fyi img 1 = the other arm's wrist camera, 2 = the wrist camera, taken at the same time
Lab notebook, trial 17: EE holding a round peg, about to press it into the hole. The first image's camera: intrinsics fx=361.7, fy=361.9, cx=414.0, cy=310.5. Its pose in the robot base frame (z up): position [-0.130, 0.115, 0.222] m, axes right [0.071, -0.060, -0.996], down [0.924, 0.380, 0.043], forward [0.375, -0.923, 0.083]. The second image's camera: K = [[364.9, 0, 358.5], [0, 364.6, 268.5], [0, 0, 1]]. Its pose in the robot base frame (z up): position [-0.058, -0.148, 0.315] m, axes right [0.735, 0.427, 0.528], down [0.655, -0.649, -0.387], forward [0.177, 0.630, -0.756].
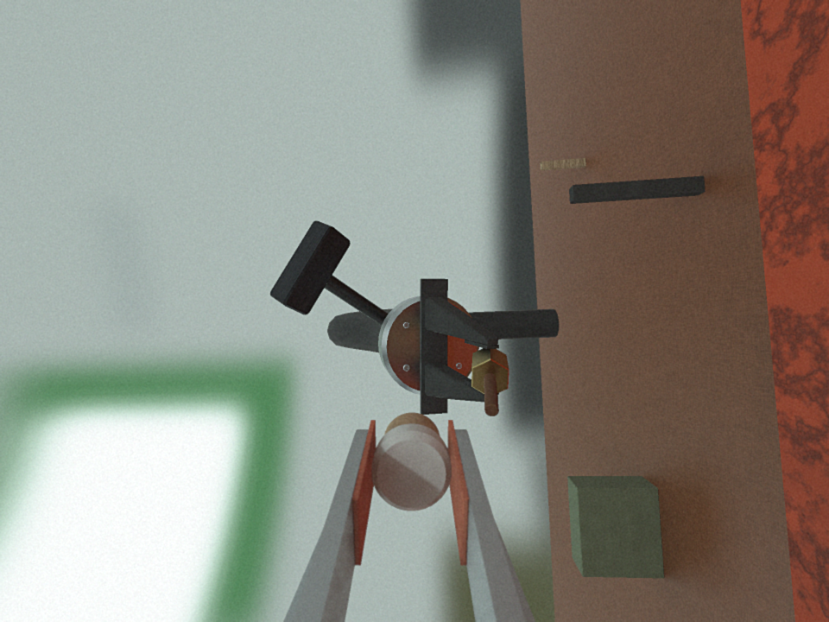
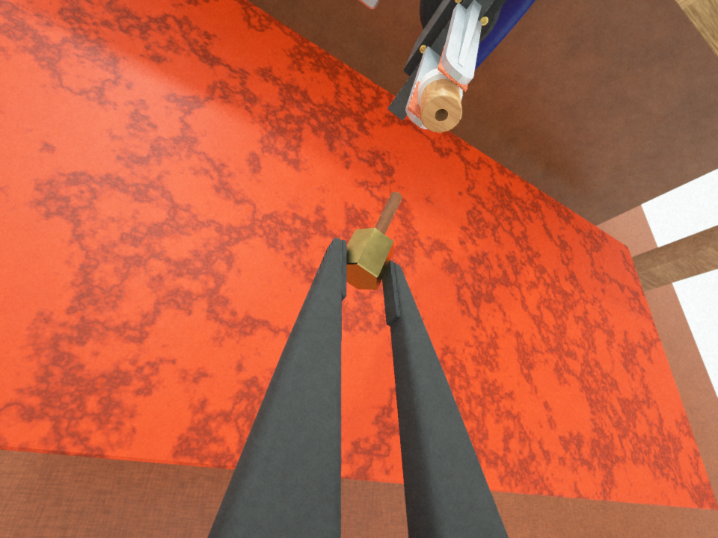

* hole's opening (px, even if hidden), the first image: (412, 440)
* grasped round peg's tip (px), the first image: (491, 410)
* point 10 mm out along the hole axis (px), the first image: (412, 429)
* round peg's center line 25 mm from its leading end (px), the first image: (490, 383)
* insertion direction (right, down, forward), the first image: [0.00, 0.01, -1.00]
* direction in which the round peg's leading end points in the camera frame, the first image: [-0.17, 0.25, -0.95]
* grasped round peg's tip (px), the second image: (396, 195)
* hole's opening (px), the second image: (441, 115)
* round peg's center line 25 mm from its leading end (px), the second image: (378, 233)
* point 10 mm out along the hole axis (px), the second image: (442, 127)
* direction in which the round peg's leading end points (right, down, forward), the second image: [0.37, -0.77, 0.52]
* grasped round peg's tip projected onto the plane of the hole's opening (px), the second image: (398, 160)
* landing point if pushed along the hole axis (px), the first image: (509, 434)
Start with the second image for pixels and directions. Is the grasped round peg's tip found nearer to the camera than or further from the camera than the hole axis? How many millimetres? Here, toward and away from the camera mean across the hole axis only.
further, 23.9 mm
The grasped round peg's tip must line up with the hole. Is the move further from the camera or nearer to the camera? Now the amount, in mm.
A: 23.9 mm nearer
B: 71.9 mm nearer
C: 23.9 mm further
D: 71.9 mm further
A
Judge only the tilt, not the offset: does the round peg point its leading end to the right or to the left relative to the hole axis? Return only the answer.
right
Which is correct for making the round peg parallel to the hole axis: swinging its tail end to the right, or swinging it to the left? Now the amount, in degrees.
right, 17.2 degrees
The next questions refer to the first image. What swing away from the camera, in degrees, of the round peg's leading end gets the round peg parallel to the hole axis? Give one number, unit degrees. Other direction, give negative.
-9.9
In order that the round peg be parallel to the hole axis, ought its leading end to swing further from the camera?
no
